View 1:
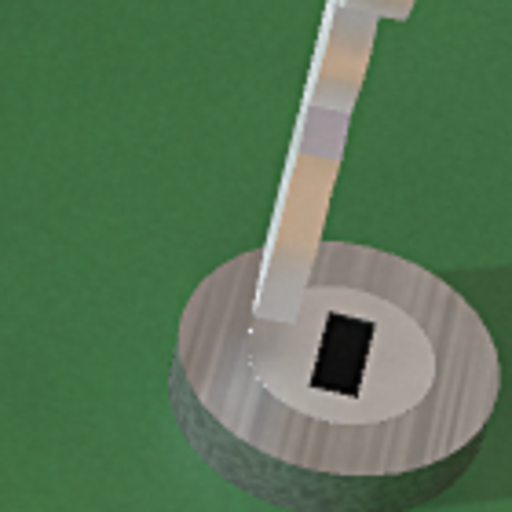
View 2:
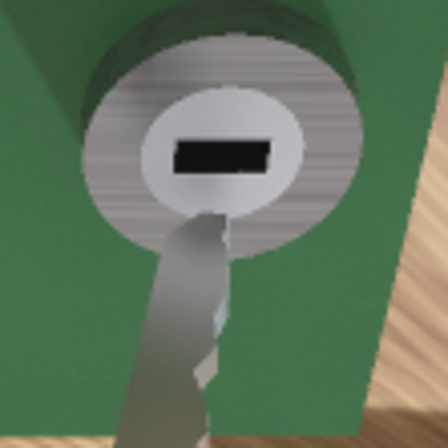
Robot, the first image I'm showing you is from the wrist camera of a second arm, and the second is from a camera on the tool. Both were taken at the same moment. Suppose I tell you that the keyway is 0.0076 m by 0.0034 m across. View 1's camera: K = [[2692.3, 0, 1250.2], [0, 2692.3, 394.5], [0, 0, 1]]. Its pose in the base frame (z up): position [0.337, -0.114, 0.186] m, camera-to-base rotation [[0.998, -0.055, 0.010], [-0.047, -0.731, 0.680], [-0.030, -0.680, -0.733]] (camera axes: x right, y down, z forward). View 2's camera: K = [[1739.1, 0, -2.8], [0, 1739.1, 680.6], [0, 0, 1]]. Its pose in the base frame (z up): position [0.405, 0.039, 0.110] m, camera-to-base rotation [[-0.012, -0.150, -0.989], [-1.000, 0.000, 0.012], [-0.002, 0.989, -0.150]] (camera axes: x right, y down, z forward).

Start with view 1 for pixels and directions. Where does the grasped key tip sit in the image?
(275, 312)

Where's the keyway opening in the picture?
(343, 354)

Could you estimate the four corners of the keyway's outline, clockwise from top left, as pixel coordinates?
(328, 311), (376, 322), (357, 398), (308, 387)

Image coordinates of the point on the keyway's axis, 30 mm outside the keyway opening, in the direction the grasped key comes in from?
(427, 53)

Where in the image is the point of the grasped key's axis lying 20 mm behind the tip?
(336, 75)

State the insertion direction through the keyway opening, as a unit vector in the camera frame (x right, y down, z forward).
[-0.40, 0.64, 0.66]

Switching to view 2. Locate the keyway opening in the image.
(221, 155)

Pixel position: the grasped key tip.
(214, 226)

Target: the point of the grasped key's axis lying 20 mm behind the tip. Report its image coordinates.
(174, 403)

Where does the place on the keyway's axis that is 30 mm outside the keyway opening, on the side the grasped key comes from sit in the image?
(249, 437)

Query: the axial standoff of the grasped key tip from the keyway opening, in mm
2 mm

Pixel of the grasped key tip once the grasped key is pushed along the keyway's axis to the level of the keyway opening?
(213, 206)

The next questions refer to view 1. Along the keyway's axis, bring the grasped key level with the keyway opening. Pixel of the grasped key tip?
(269, 334)

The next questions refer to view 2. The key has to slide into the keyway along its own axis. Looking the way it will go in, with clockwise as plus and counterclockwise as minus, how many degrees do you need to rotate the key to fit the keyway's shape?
+7°

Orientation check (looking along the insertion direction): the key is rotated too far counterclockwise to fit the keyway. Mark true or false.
True

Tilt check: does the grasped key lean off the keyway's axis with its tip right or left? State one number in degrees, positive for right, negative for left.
+12

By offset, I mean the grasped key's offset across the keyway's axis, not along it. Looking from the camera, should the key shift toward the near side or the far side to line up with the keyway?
Near side

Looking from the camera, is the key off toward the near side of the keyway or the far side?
Far side
